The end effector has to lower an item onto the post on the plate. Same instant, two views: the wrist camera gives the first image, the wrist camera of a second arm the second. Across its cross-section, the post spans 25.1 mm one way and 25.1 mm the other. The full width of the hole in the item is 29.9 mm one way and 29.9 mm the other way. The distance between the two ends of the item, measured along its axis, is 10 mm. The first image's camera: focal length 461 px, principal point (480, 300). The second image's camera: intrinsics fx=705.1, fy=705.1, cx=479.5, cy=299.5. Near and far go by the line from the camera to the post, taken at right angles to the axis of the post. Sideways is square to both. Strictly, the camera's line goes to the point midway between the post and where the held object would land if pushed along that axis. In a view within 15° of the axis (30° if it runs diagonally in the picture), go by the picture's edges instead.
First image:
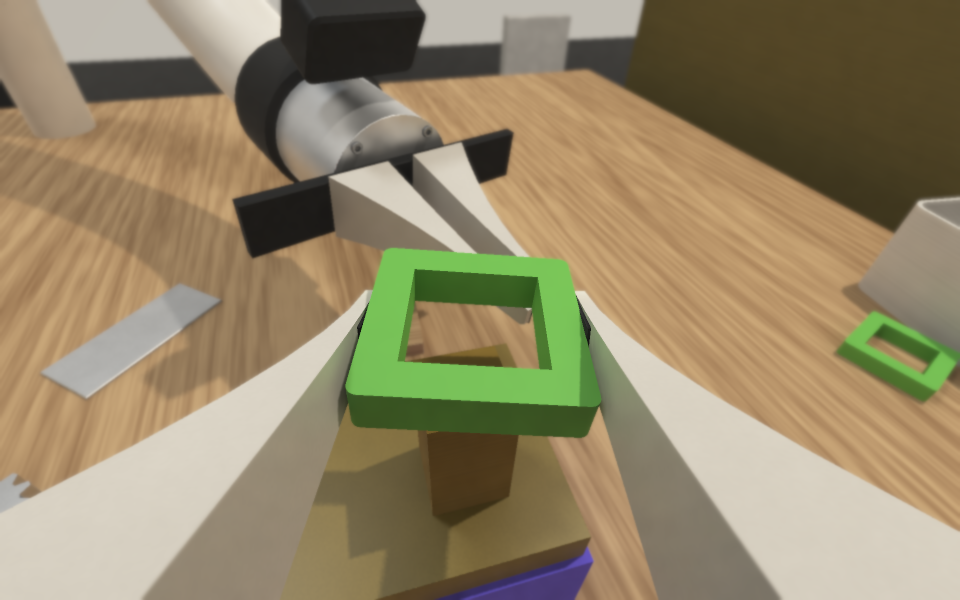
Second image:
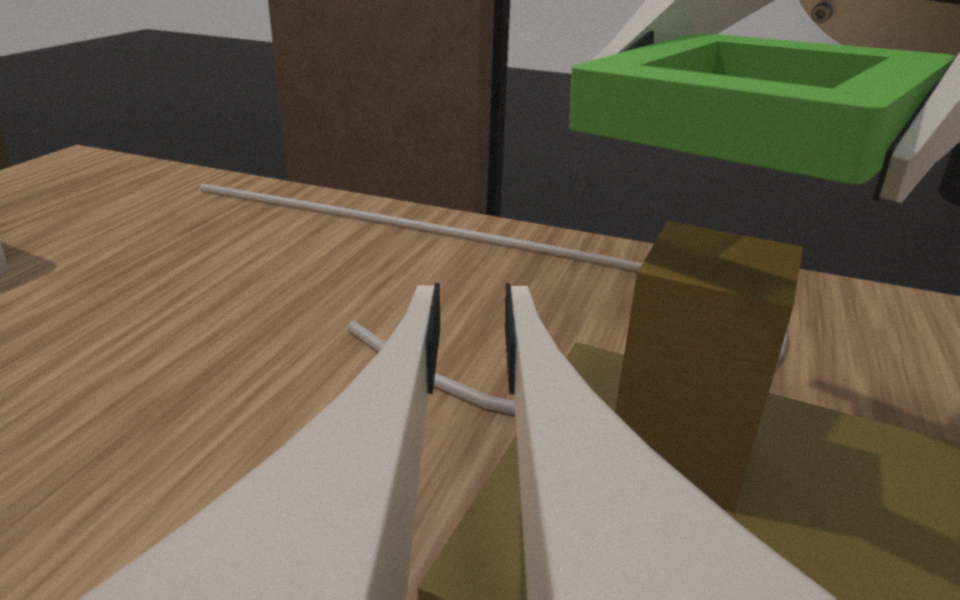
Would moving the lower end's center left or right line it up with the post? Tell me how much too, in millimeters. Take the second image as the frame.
left, 0.2 mm
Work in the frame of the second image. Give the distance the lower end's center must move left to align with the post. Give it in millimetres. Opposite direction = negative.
+0.2
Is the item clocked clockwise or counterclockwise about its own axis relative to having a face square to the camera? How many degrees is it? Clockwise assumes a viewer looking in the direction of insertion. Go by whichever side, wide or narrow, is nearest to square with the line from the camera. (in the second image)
clockwise, 19 degrees
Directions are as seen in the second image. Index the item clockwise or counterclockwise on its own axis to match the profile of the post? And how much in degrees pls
counterclockwise, 16 degrees
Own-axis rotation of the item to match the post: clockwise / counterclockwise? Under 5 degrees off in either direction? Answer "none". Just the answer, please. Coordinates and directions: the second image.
counterclockwise
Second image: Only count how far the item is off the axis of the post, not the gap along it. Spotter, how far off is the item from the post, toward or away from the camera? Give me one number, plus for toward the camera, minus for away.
-7.1 mm
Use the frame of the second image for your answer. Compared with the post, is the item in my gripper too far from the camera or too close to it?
It's too far from the camera.
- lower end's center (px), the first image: (472, 346)
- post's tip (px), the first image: (463, 385)
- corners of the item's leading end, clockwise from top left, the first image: (387, 278), (559, 289), (590, 439), (348, 427)
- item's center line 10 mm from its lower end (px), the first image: (476, 314)
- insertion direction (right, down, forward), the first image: [-0.03, 0.76, 0.65]
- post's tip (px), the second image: (723, 258)
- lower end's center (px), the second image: (755, 122)
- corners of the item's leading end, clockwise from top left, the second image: (563, 129), (689, 82), (940, 115), (862, 187)
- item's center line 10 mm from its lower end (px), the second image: (765, 61)
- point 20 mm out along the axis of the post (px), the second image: (747, 149)
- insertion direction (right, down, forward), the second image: [-0.03, 0.87, 0.49]
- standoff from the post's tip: 22.7 mm
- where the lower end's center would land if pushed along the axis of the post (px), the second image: (728, 243)
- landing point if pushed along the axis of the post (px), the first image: (470, 406)
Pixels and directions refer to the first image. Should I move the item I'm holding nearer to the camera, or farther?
I should move it farther.
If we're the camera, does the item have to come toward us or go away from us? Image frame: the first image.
away from us
